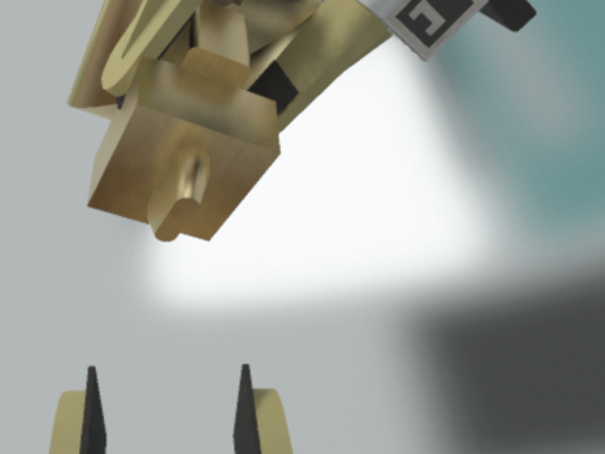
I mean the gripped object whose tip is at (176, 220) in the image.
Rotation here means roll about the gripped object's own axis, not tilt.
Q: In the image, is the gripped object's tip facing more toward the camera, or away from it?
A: toward
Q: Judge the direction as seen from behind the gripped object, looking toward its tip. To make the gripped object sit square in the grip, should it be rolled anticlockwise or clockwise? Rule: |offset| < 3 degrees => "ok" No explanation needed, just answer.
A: anticlockwise
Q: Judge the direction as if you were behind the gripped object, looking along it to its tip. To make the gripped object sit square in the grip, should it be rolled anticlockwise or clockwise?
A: anticlockwise
